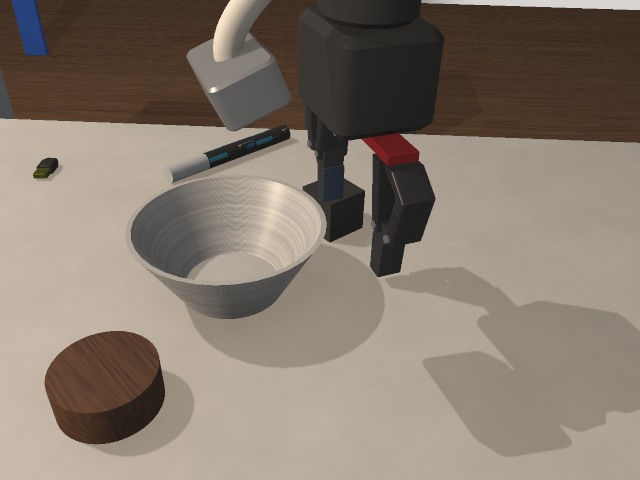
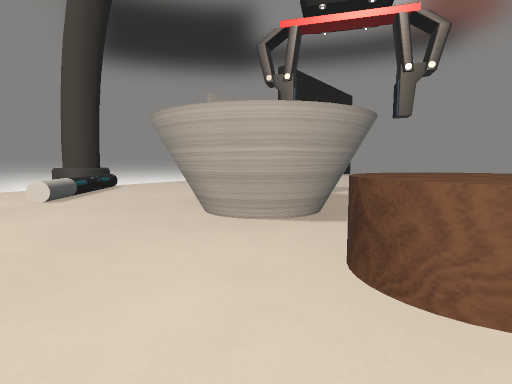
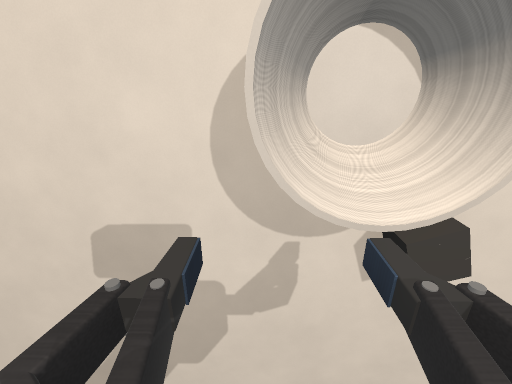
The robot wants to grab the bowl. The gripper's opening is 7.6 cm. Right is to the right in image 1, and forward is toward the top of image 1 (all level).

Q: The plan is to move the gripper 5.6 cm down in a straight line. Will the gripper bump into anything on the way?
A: Yes.
